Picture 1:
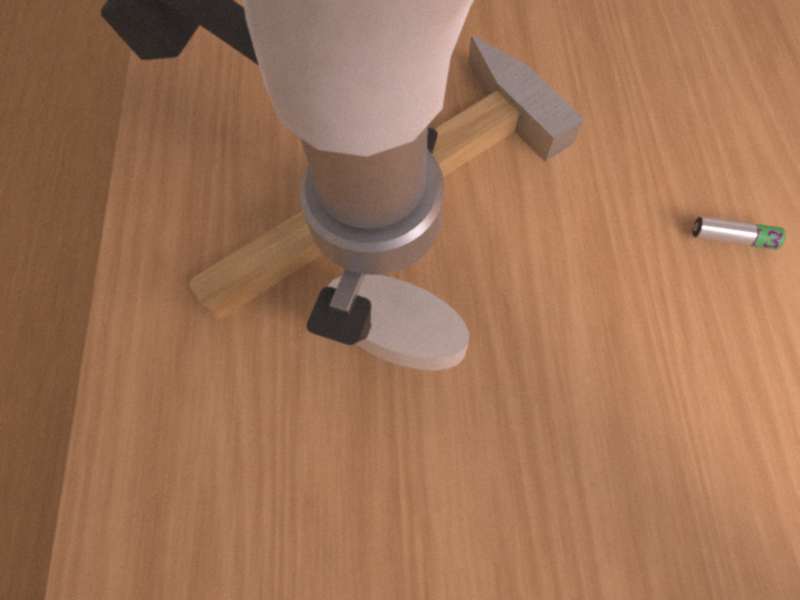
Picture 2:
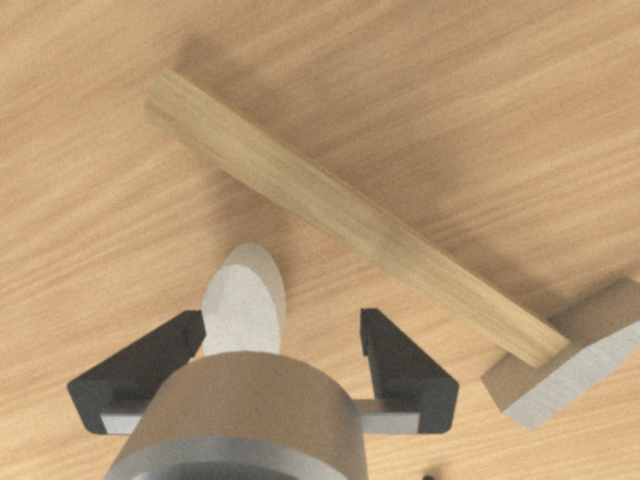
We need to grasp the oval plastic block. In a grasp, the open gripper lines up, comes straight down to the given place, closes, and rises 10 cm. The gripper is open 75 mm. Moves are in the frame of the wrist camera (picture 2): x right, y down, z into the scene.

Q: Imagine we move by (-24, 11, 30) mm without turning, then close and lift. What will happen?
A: It's held firmly, and lifts cleanly.

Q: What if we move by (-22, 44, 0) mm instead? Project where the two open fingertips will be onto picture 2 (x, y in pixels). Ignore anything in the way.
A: (159, 414) and (313, 413)
